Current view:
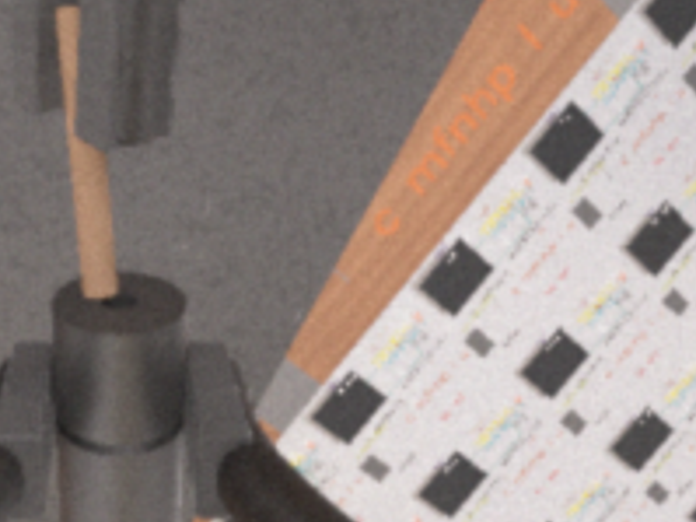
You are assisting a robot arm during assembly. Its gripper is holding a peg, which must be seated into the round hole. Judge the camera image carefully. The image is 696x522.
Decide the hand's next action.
Tilt the peg's back end 4° right and 9° to the near side, pivoting on its tip. Move the peg 3 mm right and 2 mm to the near side. Then push it straight in.
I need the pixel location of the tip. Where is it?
[100, 292]
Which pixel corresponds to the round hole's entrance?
[119, 301]
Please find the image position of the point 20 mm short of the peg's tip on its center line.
[87, 149]
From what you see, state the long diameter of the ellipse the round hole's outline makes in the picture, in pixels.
37
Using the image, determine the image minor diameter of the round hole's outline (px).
17
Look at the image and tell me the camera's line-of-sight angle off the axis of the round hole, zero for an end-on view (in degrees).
62
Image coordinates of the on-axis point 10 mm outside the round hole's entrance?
[119, 234]
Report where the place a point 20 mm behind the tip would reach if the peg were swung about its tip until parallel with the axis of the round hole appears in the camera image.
[98, 154]
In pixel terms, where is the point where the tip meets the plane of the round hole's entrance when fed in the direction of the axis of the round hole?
[100, 295]
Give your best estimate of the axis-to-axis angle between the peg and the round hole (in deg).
10
